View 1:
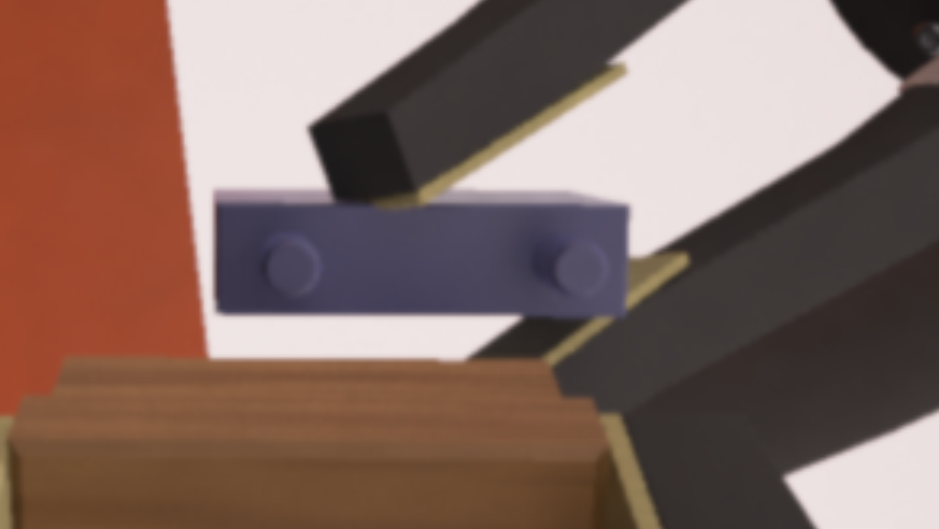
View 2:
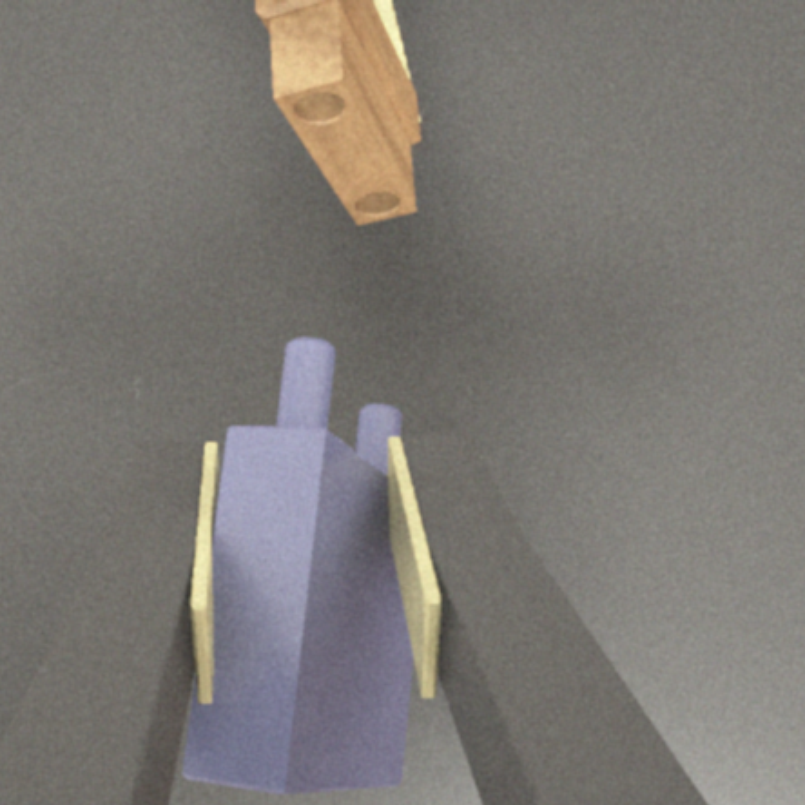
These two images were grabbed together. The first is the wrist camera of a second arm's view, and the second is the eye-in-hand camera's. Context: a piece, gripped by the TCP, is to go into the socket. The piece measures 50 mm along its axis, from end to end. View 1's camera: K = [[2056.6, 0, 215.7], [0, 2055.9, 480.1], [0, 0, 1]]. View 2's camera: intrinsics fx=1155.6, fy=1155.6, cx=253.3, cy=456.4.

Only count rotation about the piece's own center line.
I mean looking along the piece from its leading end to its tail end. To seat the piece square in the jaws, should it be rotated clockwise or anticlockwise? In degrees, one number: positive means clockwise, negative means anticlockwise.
-21.8
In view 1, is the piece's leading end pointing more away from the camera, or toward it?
Toward
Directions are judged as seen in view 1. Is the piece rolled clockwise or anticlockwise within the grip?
Clockwise
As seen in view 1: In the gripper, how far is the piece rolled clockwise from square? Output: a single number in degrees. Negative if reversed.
21.8
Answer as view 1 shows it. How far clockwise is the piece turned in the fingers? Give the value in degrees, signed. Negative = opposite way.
21.8
